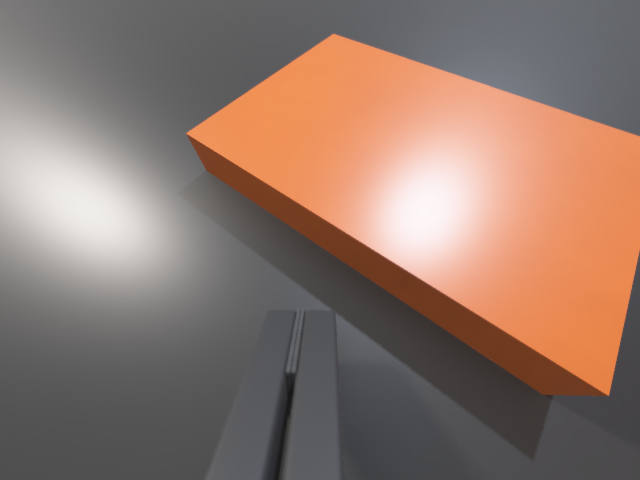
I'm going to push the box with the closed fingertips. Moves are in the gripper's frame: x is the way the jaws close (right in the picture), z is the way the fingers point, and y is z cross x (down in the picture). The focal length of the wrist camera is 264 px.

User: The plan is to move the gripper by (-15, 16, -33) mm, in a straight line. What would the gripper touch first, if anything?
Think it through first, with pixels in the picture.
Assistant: Path of the gripper's tip: (301, 326) to (242, 442)
Height above the table: 16 mm to 26 mm
Nothing is in the way.
Answer: Nothing
